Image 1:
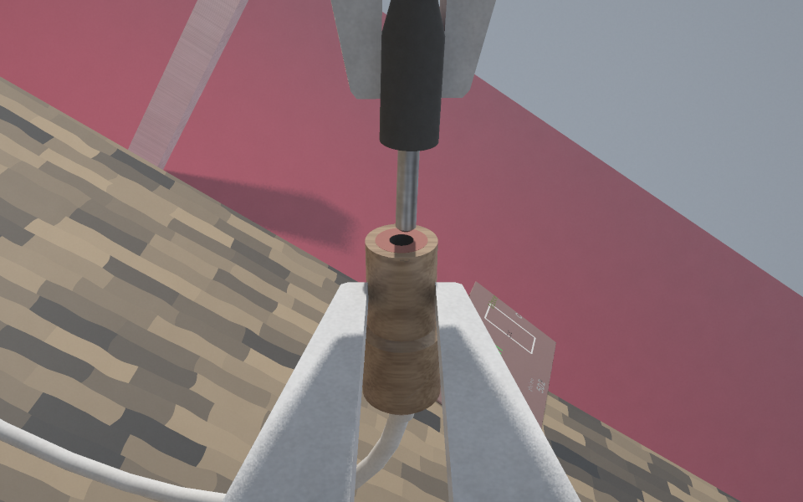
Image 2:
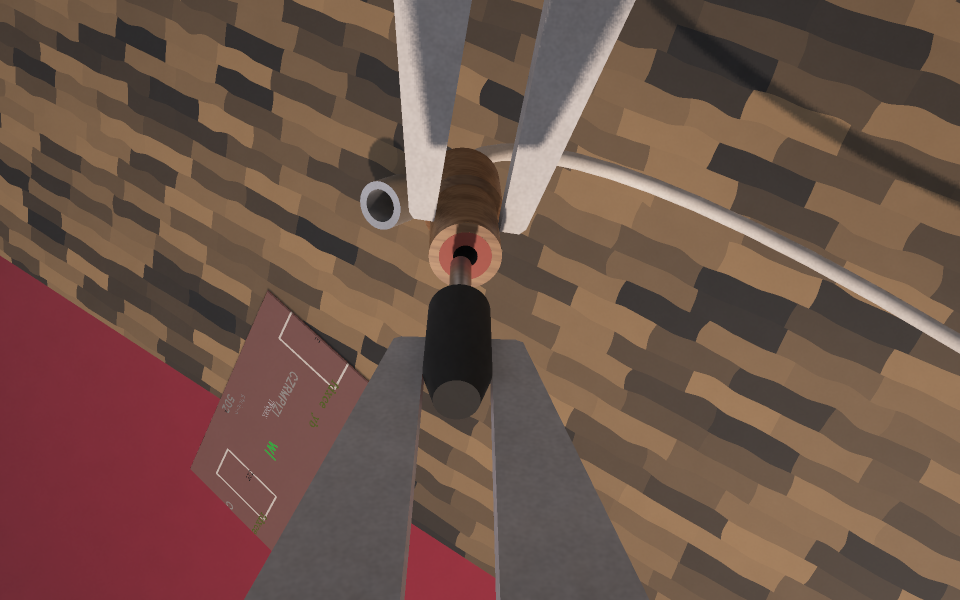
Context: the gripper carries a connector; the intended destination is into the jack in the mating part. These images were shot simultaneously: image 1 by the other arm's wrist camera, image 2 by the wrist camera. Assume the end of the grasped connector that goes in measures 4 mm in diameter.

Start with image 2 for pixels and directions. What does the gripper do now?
Shift the connector 0.9 mm right. Then push it straight in.
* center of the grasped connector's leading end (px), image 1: (405, 228)
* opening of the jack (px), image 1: (401, 240)
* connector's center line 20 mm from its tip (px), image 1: (409, 129)
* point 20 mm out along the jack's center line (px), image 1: (401, 141)
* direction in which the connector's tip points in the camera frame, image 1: [-0.03, 0.87, 0.50]
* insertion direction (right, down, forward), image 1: [0.00, 0.87, 0.49]
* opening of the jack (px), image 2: (465, 256)
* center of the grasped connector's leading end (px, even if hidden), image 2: (460, 264)
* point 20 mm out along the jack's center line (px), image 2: (467, 310)
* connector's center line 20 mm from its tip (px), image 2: (459, 317)
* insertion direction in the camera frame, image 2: [-0.03, -0.50, 0.86]
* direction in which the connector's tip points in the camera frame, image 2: [-0.01, -0.49, 0.87]
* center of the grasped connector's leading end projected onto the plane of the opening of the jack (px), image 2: (460, 258)
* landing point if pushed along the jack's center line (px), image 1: (405, 238)
